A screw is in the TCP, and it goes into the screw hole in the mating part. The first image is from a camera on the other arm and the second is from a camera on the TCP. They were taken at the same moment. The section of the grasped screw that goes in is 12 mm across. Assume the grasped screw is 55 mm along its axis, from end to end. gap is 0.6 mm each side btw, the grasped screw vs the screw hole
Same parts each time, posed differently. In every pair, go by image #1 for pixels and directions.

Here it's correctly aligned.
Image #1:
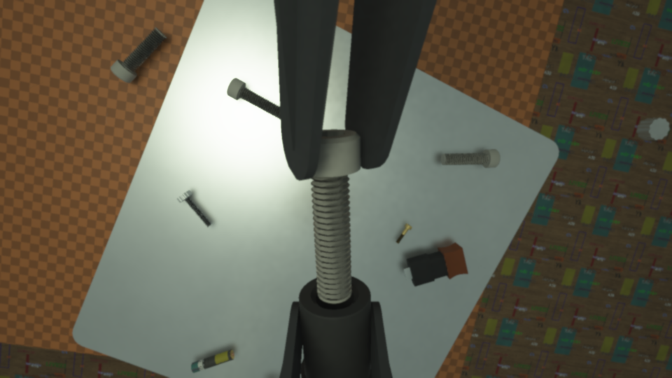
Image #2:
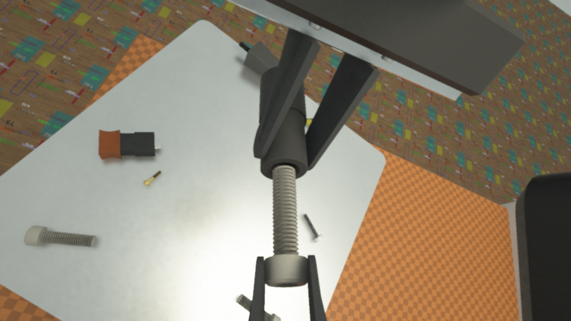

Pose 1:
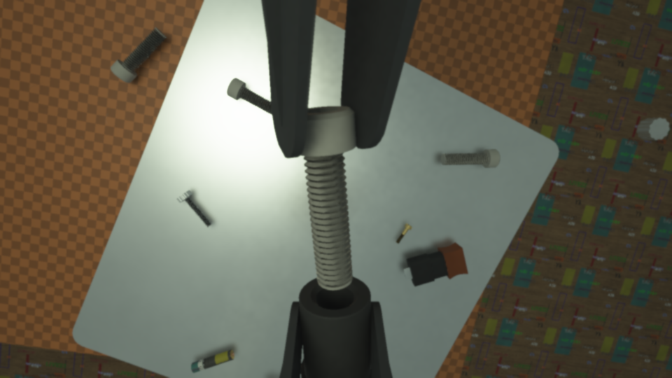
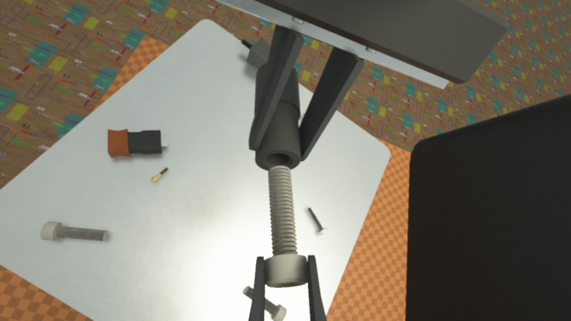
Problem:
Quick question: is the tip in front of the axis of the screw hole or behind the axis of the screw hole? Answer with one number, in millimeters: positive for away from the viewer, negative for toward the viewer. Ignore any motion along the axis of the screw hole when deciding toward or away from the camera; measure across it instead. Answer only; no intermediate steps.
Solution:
-2.6
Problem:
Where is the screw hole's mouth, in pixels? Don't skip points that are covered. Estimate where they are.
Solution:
(334, 293)

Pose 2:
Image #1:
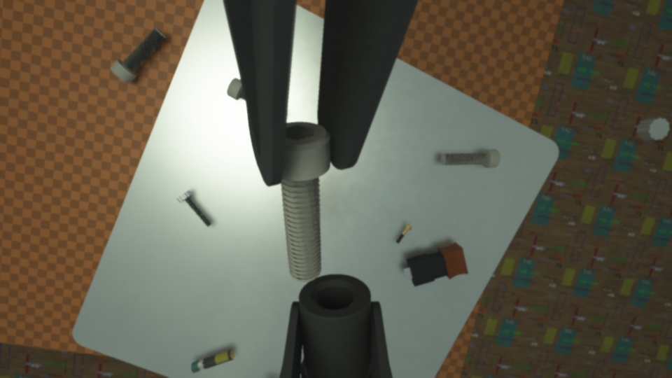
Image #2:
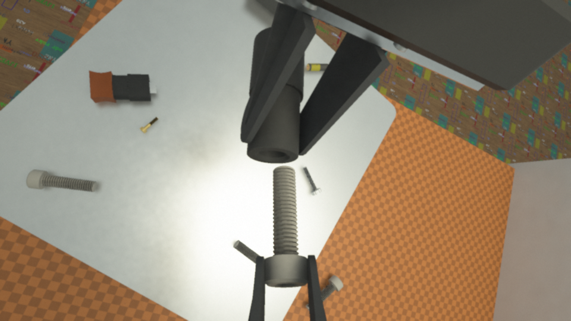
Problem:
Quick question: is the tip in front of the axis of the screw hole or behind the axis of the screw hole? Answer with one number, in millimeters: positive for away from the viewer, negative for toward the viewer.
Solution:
10.9
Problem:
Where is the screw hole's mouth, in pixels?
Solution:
(334, 293)

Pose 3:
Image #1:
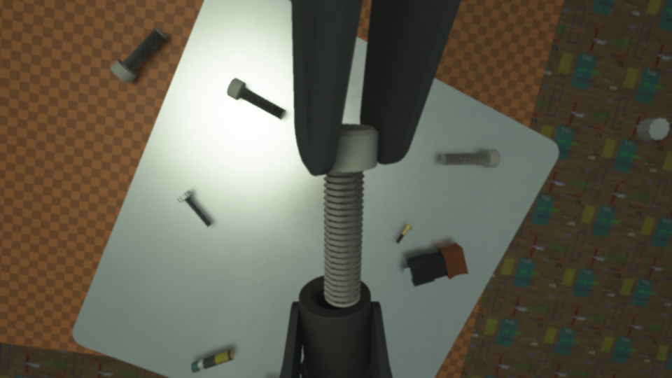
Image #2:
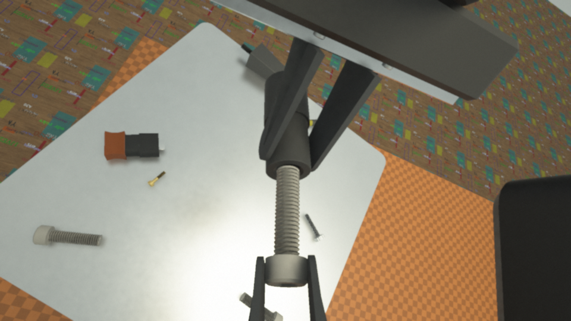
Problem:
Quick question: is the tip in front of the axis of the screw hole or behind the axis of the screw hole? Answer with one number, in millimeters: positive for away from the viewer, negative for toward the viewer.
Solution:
-5.0
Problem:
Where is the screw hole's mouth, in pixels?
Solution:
(334, 293)

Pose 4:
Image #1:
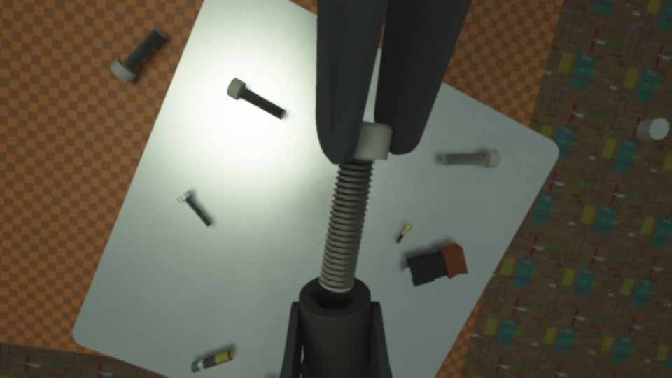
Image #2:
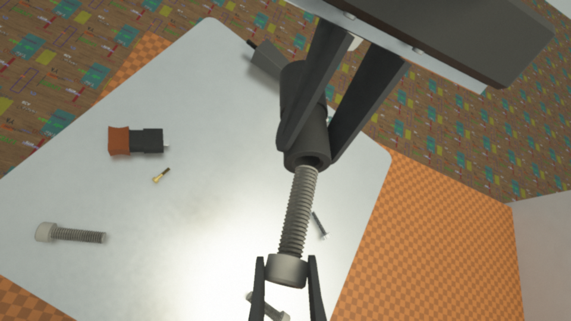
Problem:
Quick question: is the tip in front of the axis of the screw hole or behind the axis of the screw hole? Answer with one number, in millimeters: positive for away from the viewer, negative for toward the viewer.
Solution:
0.1
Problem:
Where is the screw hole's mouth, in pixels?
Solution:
(334, 293)
